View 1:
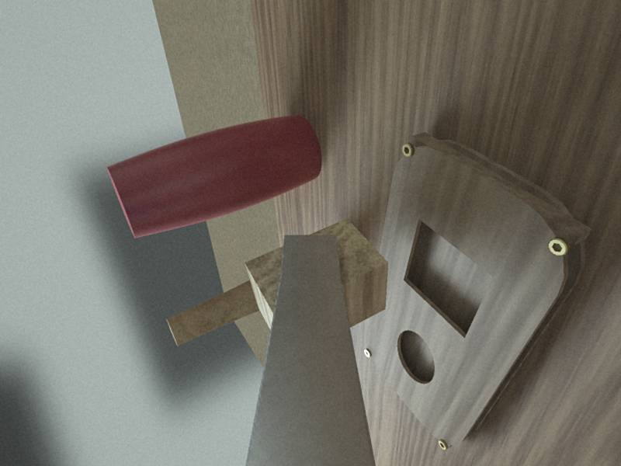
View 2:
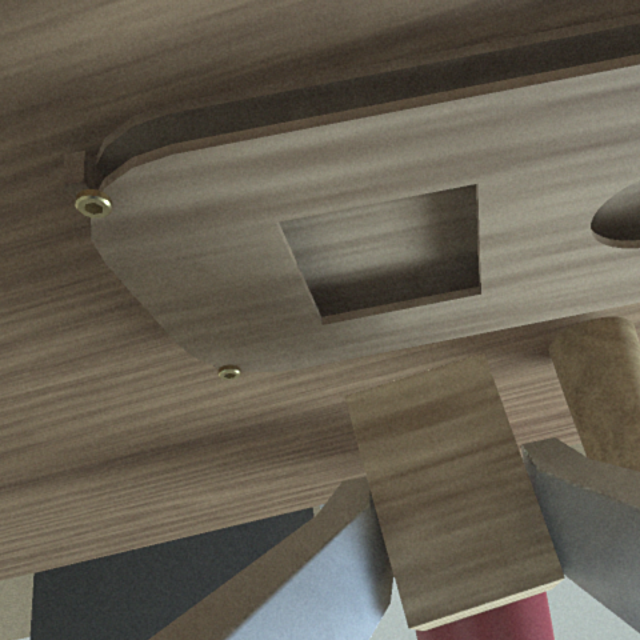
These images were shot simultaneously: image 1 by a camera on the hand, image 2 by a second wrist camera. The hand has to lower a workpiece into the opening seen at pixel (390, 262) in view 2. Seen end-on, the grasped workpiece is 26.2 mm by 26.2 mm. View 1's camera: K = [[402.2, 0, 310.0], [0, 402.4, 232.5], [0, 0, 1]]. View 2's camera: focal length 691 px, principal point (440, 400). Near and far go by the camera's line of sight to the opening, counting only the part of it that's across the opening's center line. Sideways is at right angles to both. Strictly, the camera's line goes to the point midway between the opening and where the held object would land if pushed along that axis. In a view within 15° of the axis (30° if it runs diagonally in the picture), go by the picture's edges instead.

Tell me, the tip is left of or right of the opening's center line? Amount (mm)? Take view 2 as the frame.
right, 1.1 mm
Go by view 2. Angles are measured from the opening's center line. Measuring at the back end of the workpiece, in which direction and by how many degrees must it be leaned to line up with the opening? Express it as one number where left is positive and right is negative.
+7°
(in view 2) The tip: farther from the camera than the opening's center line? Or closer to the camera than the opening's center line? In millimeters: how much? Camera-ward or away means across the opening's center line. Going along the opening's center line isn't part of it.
farther, 20.5 mm
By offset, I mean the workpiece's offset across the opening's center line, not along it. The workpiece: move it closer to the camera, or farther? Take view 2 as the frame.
Closer
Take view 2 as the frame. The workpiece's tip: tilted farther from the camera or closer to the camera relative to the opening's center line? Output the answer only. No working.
closer
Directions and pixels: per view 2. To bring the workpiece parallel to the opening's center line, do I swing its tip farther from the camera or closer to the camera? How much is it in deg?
farther, 4°
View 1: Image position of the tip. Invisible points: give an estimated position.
(366, 263)
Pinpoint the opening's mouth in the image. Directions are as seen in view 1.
(441, 278)
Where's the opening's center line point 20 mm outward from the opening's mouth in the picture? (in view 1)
(399, 301)
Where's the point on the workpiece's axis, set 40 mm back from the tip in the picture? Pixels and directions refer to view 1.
(269, 310)
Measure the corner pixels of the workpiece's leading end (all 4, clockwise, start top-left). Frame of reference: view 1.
(346, 218), (388, 262), (385, 309), (348, 264)
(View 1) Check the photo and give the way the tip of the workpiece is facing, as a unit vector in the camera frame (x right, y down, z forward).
[0.88, -0.38, 0.28]
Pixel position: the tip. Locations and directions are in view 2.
(421, 398)
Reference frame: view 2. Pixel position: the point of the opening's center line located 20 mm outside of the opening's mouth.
(408, 359)
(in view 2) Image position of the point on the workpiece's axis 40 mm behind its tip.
(485, 600)
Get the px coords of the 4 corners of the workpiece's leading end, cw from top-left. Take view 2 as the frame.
(344, 396), (484, 352), (485, 400), (369, 436)
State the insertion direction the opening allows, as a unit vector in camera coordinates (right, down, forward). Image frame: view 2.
[-0.18, -0.90, 0.40]
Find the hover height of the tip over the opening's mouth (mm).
18.3 mm
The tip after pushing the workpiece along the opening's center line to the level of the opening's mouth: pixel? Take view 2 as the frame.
(406, 319)
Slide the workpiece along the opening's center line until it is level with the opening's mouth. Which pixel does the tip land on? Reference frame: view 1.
(403, 246)
